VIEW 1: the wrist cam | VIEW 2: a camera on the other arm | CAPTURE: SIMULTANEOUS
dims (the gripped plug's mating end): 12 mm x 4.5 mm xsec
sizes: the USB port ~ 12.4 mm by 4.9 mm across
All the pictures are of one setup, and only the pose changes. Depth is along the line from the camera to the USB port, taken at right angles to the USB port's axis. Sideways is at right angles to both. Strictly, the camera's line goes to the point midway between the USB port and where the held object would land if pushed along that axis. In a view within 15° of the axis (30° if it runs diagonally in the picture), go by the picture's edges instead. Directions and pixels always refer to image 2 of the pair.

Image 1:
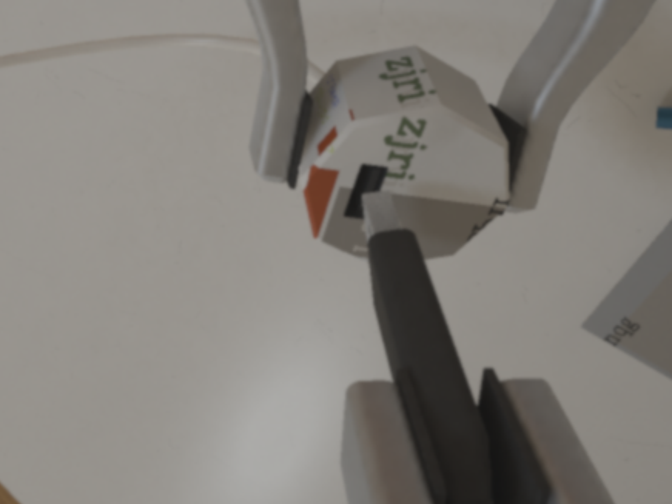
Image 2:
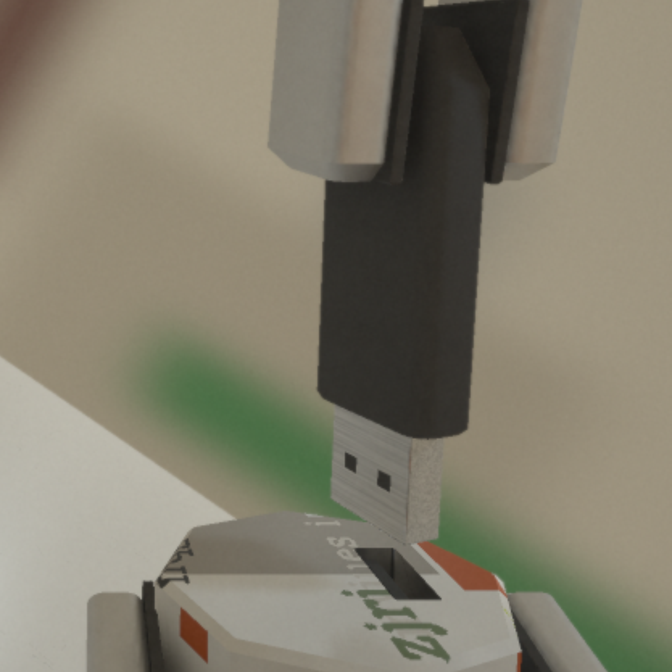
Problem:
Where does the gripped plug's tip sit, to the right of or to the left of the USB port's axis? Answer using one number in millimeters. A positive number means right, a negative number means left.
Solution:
-1.5
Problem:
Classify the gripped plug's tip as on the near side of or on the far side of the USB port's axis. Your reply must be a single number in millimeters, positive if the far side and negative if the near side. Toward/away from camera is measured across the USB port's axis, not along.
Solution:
0.0
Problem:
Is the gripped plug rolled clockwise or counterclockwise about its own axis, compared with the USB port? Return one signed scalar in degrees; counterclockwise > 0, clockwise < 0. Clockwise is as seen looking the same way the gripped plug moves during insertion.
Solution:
20
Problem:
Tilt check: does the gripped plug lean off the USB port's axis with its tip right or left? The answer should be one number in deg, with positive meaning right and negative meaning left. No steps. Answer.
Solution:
-1
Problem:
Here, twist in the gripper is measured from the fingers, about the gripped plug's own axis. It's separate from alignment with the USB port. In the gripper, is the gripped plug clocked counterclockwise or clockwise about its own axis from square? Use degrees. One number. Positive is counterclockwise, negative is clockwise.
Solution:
10

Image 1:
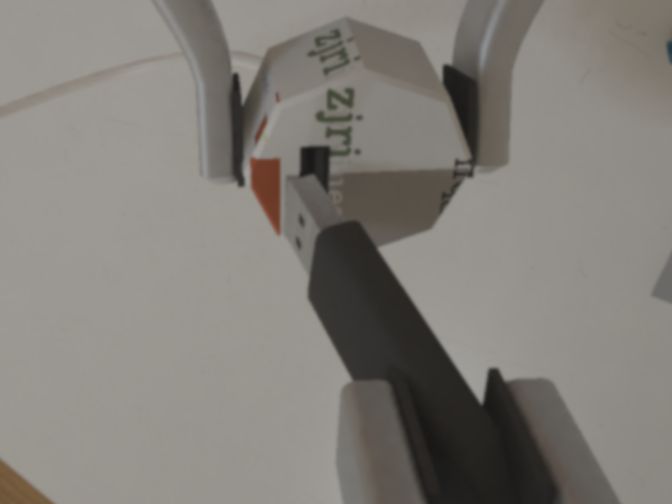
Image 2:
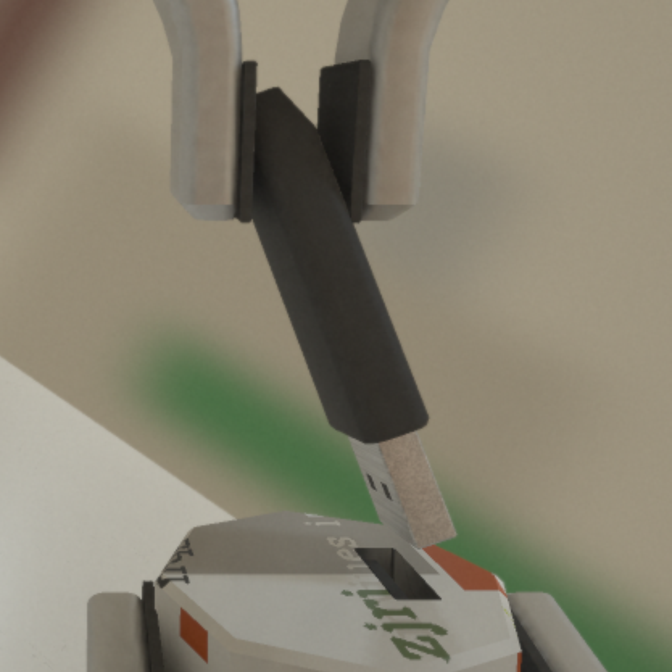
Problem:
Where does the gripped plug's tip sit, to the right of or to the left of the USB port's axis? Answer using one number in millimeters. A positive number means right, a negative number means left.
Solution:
2.1
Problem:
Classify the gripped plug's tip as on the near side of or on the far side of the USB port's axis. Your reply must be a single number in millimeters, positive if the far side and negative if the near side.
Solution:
3.0
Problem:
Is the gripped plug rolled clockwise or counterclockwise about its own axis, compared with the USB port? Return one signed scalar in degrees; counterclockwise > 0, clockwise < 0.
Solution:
-2
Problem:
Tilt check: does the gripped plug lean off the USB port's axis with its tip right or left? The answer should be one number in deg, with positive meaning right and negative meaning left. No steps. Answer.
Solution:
22
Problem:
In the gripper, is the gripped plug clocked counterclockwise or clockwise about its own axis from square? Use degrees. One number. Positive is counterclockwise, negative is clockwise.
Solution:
-2

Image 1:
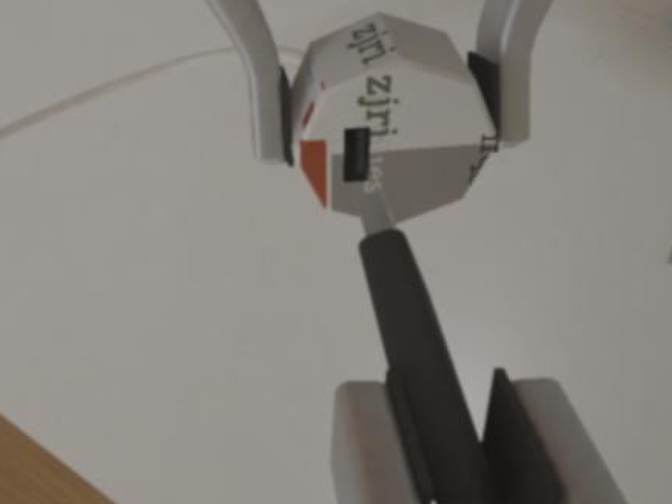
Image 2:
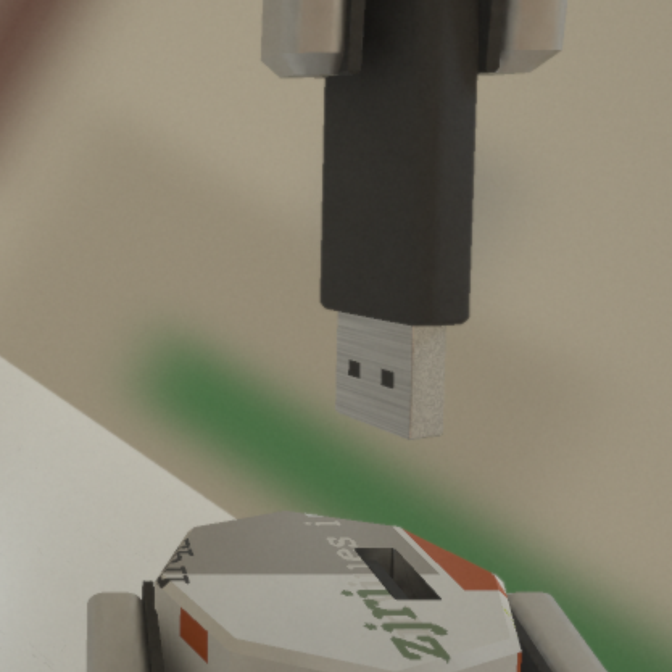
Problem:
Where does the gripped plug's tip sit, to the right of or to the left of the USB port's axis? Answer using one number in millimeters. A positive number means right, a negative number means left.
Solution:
-1.3
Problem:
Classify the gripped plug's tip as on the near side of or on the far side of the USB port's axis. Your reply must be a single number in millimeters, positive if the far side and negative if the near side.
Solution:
0.9
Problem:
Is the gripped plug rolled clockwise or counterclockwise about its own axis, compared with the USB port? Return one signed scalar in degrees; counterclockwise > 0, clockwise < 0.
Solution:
19
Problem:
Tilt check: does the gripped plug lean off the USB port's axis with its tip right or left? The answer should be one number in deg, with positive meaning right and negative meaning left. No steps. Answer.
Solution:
0
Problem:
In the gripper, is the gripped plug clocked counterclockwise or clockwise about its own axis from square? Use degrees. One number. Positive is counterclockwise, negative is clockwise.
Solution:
23

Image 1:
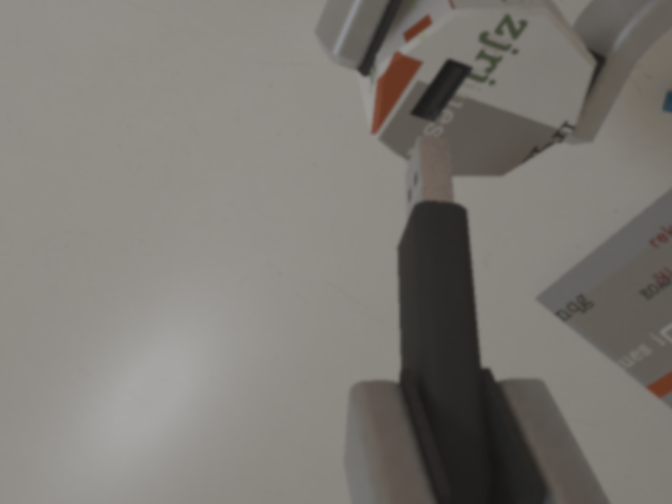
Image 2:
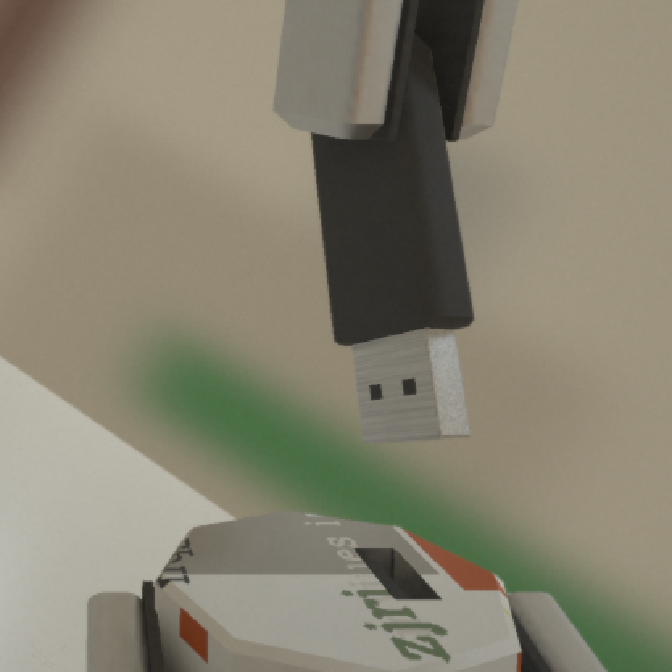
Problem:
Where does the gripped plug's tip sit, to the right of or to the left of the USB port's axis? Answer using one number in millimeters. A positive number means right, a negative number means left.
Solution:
1.6
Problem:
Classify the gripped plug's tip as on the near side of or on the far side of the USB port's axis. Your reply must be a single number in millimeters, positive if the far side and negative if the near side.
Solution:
5.2
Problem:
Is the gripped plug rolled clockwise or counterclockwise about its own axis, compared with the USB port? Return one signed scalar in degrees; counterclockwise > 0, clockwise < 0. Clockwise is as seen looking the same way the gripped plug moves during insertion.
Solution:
22
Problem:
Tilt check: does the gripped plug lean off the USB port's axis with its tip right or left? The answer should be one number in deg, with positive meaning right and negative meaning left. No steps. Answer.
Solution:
9
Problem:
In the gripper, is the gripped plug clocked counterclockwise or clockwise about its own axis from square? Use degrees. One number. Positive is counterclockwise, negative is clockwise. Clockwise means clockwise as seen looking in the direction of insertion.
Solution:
2

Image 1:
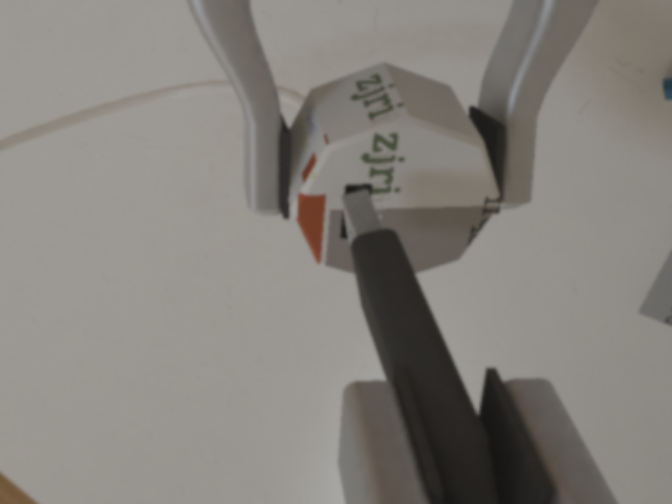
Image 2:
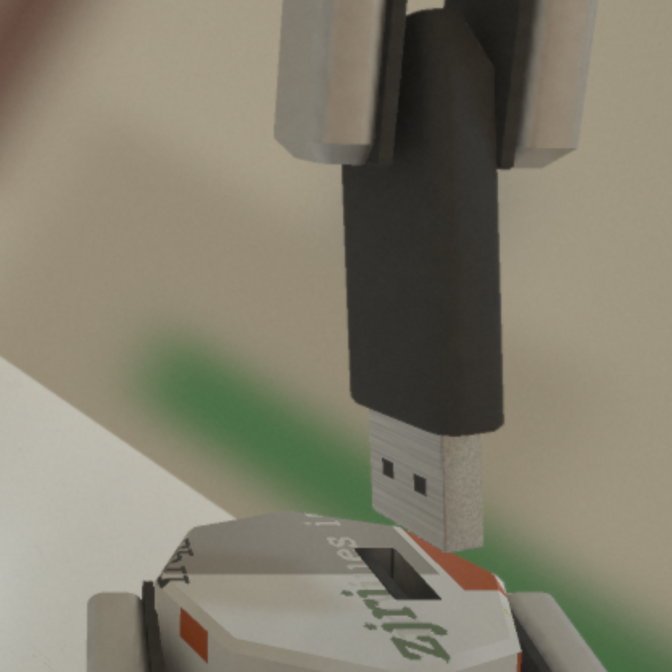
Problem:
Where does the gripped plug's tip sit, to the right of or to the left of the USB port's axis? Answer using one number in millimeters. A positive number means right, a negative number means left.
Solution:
2.8
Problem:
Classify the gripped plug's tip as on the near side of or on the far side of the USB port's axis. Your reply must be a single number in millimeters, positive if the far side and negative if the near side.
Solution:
-3.3
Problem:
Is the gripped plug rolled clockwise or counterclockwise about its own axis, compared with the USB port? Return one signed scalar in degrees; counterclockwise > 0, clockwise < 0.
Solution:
13
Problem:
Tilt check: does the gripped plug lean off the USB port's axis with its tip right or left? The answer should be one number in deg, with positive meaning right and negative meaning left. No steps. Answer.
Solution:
3
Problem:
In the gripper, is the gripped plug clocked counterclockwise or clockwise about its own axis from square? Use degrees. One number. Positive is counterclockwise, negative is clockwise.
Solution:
13
